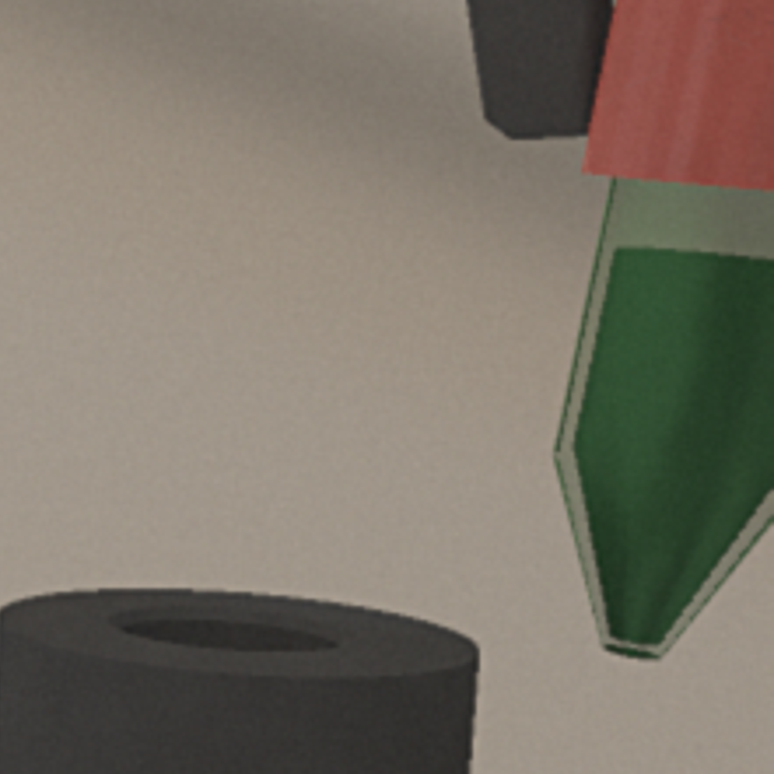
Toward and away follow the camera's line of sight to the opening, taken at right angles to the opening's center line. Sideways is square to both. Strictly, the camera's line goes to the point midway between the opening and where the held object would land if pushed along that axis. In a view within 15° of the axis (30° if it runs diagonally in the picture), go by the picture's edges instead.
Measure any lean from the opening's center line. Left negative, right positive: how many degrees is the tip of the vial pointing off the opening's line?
-6.0°

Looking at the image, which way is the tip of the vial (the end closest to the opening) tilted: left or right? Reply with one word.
left

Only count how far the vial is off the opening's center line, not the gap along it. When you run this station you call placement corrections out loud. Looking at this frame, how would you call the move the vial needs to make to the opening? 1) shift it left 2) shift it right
1

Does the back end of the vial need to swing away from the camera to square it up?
Yes
